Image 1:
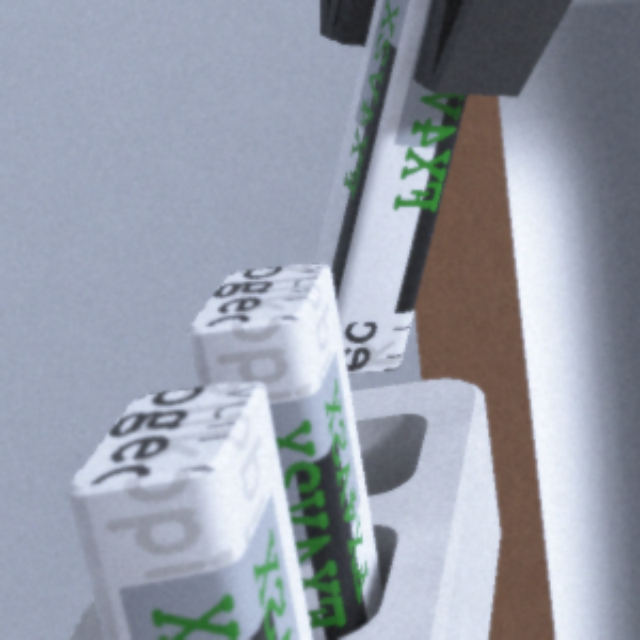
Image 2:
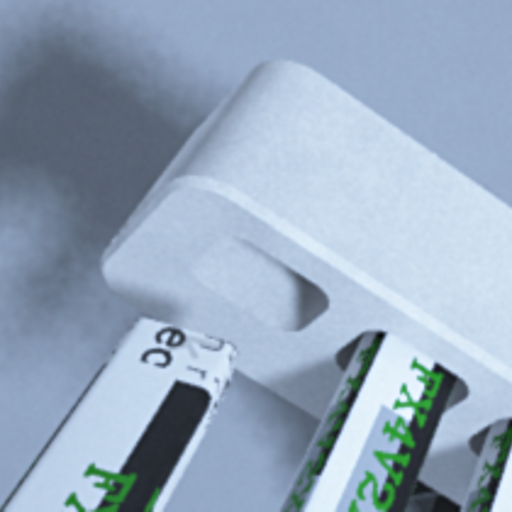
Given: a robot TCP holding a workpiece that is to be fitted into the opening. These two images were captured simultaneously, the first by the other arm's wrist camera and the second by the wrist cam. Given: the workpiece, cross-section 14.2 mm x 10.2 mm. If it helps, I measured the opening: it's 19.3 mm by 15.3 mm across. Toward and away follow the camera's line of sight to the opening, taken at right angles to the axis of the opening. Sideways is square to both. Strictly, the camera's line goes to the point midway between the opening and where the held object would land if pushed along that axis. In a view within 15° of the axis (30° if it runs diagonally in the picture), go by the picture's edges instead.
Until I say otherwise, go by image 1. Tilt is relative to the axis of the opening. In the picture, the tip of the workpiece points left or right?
left

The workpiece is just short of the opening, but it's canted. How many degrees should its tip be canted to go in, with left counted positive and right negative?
-18°

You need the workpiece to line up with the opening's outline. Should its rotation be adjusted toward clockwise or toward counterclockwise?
It should be adjusted toward clockwise.

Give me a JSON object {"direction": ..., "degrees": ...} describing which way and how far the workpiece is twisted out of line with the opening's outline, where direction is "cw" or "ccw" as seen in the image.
{"direction": "ccw", "degrees": 23}

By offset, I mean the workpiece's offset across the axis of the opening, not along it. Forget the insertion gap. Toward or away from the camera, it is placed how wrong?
Too far away from the camera

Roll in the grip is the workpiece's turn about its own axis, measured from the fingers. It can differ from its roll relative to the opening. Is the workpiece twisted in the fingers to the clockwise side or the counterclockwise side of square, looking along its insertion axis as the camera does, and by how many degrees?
the clockwise side, 18 degrees

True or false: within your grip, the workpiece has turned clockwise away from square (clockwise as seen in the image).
True

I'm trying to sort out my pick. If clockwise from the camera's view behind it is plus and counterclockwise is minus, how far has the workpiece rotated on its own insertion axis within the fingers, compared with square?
18°
